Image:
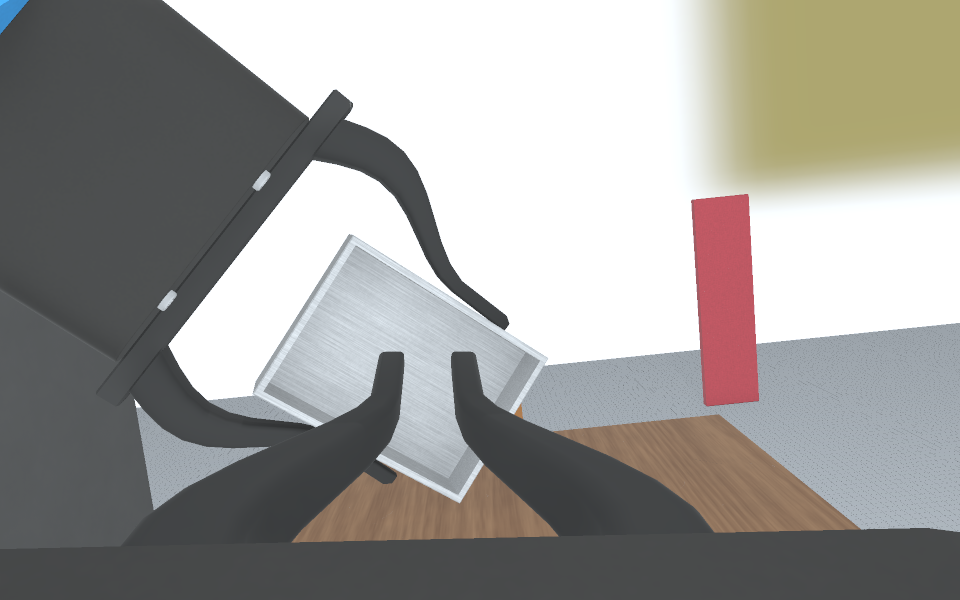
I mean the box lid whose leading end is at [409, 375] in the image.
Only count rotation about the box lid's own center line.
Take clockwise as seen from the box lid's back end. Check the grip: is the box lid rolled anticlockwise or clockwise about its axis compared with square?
Clockwise
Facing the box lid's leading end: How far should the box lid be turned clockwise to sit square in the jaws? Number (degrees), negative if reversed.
5
